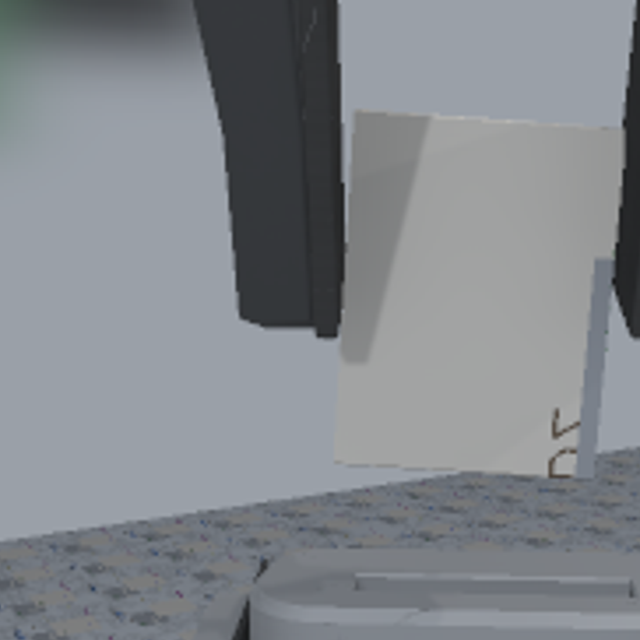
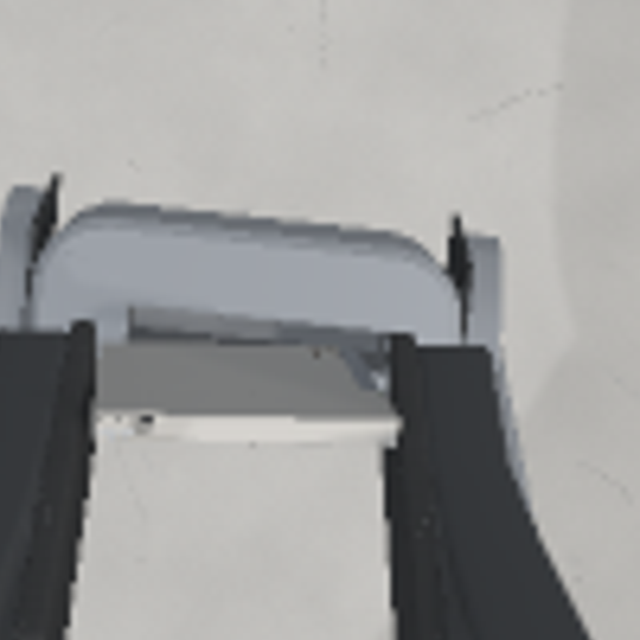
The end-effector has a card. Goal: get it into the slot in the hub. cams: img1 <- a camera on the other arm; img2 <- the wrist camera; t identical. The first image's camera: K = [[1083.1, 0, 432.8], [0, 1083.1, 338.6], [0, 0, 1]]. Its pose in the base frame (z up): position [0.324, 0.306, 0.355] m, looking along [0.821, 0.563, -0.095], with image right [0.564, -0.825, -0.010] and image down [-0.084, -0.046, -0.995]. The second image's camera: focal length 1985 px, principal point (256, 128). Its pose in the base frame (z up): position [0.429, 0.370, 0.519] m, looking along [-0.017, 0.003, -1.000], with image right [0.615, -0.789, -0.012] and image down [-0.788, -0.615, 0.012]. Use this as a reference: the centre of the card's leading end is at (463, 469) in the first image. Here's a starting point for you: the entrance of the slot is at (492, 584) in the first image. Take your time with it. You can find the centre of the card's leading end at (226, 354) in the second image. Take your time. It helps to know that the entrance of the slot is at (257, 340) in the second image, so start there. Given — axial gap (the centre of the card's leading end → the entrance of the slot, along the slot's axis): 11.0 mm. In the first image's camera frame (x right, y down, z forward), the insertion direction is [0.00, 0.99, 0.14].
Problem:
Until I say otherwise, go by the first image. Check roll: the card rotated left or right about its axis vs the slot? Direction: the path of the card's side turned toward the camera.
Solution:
Right
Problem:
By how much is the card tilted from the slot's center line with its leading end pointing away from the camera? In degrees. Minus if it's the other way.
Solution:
0
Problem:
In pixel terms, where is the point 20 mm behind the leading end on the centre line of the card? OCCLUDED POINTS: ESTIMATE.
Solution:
(479, 254)
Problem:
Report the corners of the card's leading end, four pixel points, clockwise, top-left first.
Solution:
(334, 458), (589, 474), (593, 481), (333, 464)
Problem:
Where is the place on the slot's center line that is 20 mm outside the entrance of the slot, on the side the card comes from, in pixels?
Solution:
(495, 375)
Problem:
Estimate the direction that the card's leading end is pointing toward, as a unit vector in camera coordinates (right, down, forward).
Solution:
[-0.07, 0.99, 0.15]
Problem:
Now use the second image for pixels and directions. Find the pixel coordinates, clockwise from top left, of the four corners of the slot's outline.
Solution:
(129, 305), (389, 333), (385, 374), (124, 346)
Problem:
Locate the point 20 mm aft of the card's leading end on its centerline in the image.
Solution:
(238, 398)
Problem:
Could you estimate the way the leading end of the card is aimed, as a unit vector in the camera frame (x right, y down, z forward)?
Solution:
[-0.06, -0.07, 1.00]
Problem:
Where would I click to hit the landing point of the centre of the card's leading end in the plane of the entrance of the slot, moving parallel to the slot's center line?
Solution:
(228, 335)
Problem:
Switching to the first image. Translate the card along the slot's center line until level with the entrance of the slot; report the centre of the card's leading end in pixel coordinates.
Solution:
(462, 583)
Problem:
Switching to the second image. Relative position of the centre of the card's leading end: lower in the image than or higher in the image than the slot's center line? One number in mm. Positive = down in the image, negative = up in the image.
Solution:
0
